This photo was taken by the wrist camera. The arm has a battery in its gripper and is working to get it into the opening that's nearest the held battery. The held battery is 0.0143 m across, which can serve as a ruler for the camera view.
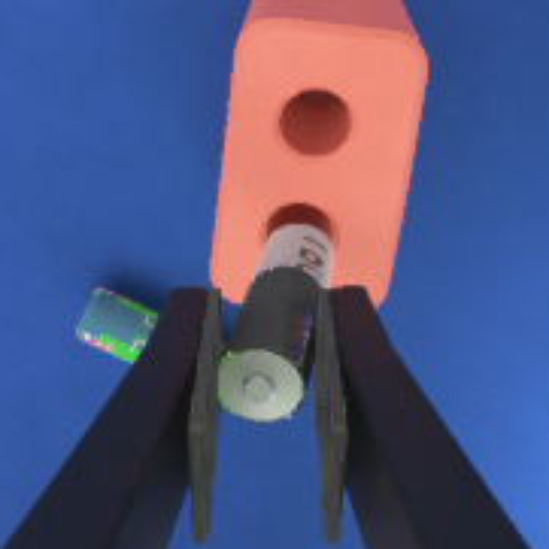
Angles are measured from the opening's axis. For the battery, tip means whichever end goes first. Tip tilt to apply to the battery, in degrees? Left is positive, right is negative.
+5°
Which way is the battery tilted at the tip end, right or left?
Right
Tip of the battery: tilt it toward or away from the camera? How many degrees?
Toward, 3°
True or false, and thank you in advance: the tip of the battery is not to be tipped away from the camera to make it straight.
True
